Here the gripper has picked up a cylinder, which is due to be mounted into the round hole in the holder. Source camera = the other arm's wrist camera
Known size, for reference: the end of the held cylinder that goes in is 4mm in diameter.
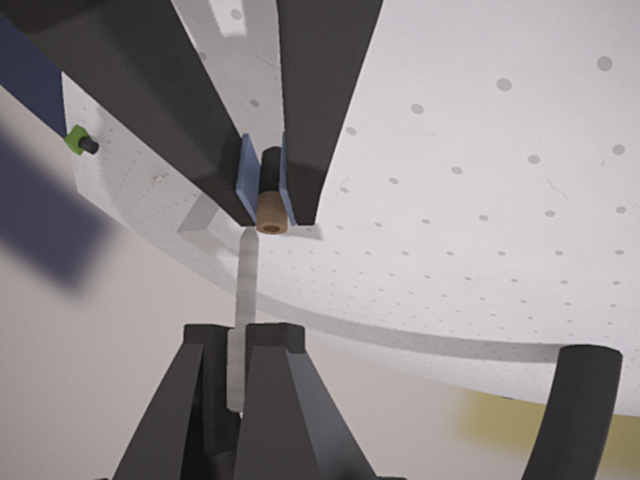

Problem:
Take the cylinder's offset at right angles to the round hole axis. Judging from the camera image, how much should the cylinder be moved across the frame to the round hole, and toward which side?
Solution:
4.8 mm toward the right

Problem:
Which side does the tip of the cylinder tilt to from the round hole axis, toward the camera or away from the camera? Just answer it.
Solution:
toward

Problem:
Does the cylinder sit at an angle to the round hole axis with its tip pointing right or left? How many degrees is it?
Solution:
0°

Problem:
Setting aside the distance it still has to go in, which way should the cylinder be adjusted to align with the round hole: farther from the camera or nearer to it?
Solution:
Farther

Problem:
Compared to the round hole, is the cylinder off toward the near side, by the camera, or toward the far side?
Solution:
Toward the near side, 12.3 mm.

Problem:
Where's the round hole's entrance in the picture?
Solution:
[271, 228]

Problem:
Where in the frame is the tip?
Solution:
[250, 228]

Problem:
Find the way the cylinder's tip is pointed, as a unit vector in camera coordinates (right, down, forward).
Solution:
[0.00, -0.95, 0.31]

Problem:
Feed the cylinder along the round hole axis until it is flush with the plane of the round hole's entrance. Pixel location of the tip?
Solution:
[252, 205]

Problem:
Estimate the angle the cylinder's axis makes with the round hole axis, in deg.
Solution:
3°
